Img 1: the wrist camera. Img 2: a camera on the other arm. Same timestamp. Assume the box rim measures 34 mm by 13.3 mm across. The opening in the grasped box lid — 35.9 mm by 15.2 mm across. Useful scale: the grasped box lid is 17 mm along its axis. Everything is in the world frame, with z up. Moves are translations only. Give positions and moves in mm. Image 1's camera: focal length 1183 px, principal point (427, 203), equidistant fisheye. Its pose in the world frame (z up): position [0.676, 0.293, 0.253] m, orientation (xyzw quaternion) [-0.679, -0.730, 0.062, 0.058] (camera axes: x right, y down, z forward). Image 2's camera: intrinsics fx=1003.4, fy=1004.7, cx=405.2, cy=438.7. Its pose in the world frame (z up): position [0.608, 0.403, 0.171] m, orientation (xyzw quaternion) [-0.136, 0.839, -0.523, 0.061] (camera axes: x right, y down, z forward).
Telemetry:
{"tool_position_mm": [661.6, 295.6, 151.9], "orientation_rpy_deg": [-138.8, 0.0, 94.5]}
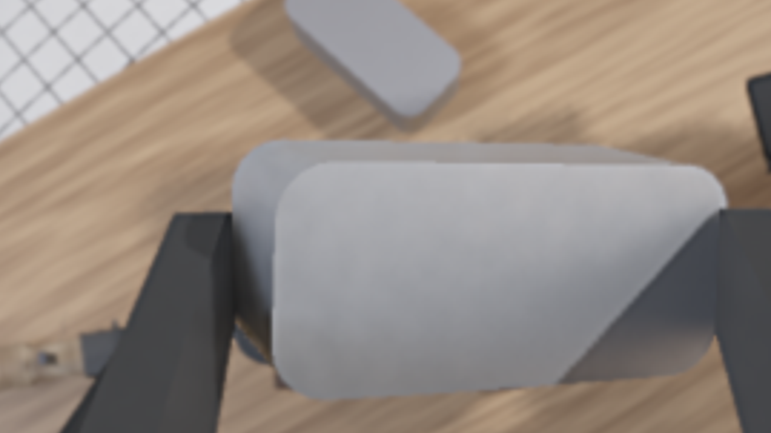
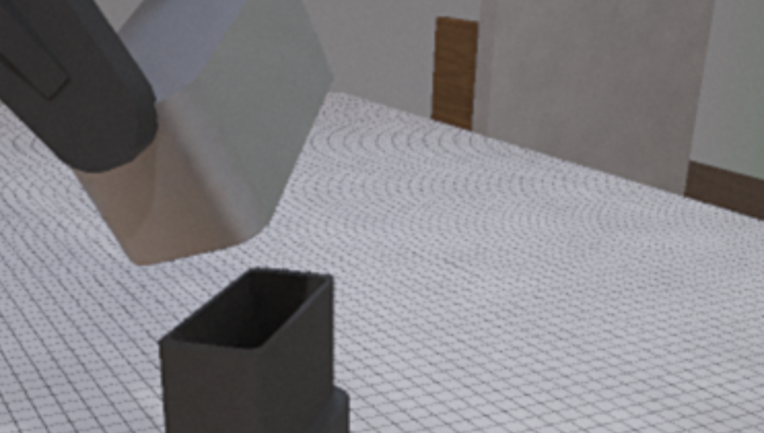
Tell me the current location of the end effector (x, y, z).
[661.6, 295.6, 151.9]
